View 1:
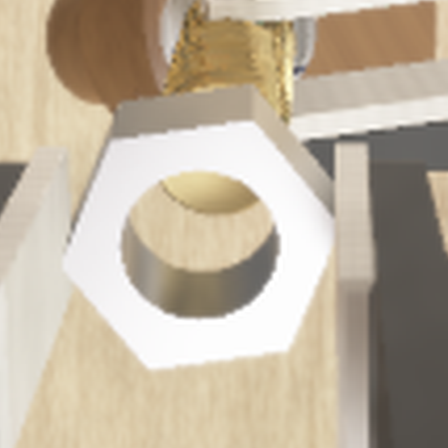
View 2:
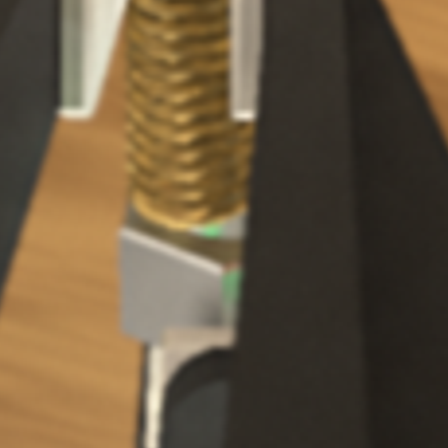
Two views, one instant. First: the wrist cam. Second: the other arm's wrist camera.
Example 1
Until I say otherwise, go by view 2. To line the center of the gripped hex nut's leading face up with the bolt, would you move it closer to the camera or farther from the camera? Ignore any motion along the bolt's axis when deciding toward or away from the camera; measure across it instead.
closer
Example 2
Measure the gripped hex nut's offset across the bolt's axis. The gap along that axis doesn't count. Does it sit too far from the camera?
Yes.
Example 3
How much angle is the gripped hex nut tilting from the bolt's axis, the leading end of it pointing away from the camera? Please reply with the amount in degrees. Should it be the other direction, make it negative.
+2
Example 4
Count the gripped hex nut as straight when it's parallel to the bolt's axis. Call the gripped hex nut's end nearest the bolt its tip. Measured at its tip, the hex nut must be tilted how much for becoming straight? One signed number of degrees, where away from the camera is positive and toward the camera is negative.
-2°
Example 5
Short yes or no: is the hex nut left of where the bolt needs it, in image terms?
No
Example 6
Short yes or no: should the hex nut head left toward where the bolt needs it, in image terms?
Yes
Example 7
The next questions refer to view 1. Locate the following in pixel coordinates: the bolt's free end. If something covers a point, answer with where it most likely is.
(218, 152)
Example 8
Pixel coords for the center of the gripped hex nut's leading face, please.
(203, 200)
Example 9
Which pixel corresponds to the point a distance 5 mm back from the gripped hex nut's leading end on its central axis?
(201, 226)
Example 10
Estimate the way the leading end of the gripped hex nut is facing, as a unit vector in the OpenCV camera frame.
[-0.03, -0.21, 0.98]
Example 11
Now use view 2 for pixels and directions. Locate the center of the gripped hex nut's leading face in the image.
(233, 196)
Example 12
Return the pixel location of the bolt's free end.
(193, 191)
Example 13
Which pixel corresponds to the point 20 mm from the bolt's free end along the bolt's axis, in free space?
(194, 417)
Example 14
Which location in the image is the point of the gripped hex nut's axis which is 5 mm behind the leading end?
(233, 255)
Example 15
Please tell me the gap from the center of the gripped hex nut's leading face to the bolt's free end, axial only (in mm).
1.3 mm
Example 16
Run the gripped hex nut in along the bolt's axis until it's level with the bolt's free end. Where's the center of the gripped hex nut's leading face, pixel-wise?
(233, 181)
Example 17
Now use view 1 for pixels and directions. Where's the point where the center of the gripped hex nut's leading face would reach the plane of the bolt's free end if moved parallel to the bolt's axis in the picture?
(204, 193)
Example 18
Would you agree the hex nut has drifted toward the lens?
No
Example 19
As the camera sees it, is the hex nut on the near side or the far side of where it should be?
the far side
